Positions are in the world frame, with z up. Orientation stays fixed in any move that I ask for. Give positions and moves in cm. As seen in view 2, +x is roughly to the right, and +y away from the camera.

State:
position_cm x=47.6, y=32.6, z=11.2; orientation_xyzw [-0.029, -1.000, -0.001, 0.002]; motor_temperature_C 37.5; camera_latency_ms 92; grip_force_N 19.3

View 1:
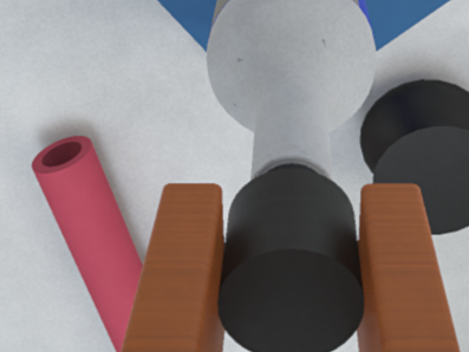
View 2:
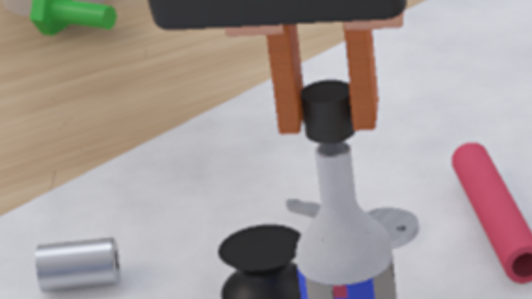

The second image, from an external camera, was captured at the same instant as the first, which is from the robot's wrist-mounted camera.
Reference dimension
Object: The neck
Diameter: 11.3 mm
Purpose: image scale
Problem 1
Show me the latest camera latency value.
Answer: 92 ms

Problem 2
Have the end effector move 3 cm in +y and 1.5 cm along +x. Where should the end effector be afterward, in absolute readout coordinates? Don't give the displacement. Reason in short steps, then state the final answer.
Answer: Now at x=47.6, y=32.6, z=11.2
Move by x=1.5, y=3.0, z=0.0
x: 47.6 + 1.5 = 49.1
y: 32.6 + 3.0 = 35.6
z: 11.2 + 0.0 = 11.2
Answer: x=49.1, y=35.6, z=11.2
